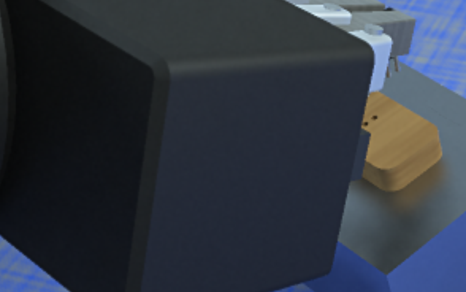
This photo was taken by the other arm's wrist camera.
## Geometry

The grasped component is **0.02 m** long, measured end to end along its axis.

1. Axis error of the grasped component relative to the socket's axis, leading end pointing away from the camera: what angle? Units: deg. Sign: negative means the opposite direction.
-2
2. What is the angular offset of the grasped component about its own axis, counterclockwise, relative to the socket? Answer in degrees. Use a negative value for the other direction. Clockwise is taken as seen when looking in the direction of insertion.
2
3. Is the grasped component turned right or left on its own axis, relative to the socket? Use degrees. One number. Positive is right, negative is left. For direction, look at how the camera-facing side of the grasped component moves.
2
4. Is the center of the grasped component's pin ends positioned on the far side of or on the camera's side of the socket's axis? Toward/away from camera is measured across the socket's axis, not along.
Far side
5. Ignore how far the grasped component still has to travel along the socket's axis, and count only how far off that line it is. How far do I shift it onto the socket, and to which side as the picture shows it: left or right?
9.7 mm to the left
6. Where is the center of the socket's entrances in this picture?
(364, 123)
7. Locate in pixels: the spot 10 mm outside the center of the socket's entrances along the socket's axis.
(358, 97)
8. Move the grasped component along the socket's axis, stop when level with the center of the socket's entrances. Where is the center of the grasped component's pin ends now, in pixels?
(395, 104)
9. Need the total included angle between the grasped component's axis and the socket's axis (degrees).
3 degrees
